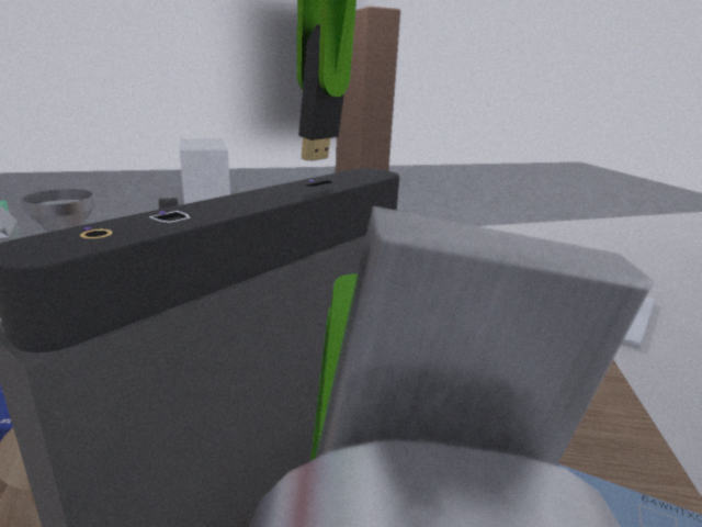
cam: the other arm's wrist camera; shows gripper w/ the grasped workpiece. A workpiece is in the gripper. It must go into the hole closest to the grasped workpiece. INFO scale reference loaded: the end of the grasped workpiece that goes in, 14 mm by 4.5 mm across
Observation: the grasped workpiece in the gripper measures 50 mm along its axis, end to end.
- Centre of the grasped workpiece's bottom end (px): [316, 158]
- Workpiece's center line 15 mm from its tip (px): [320, 121]
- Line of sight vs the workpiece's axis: 75°
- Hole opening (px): [320, 183]
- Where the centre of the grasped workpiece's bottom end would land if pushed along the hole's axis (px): [315, 182]
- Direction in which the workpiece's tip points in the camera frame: [-0.14, 0.88, 0.44]

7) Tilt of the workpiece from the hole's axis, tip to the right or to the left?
Left

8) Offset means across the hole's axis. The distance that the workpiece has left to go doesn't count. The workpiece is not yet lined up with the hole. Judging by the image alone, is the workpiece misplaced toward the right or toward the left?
Toward the left

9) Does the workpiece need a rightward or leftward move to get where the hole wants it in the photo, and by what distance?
Rightward, 1.9 mm
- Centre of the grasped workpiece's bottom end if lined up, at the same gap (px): [320, 159]
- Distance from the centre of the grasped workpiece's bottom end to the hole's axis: 2.2 mm
